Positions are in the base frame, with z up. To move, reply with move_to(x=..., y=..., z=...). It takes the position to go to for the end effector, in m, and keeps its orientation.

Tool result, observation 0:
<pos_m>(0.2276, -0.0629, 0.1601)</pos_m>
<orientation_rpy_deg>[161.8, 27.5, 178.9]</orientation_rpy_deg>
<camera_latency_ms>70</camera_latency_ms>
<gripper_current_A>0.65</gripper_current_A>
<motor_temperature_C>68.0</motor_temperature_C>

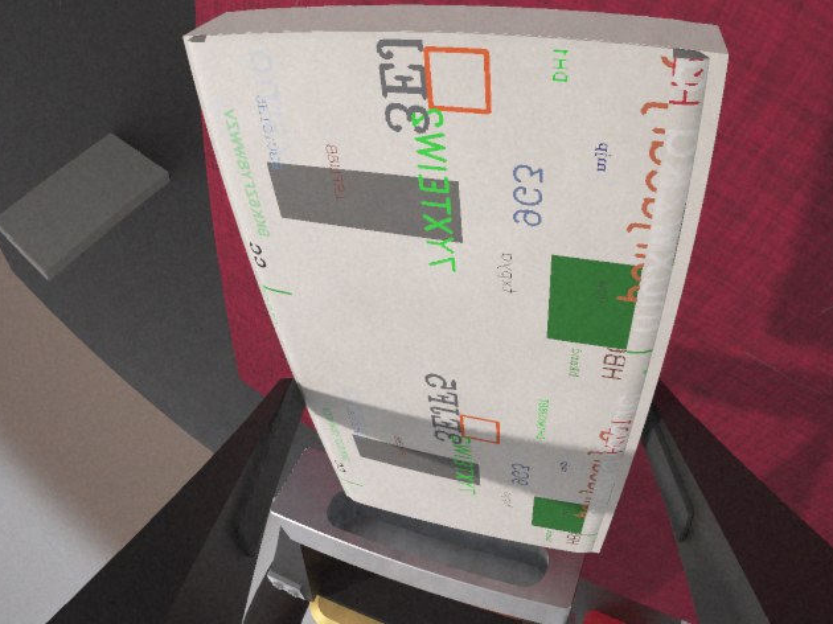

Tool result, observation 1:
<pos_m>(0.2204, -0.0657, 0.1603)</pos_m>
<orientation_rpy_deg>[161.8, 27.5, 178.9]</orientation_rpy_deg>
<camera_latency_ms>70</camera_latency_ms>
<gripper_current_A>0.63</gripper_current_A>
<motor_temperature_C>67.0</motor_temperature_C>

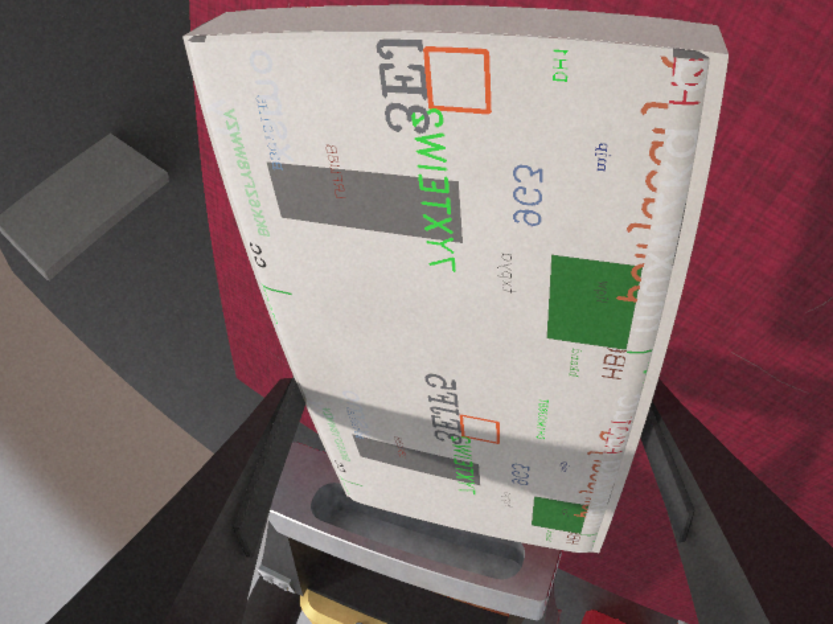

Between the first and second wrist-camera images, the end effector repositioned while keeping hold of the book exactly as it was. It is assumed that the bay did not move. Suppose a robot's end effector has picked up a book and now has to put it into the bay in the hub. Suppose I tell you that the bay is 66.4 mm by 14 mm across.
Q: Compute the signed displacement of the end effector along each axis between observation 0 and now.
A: (-0.0072, -0.0028, 0.0002)

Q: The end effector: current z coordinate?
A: 0.1603
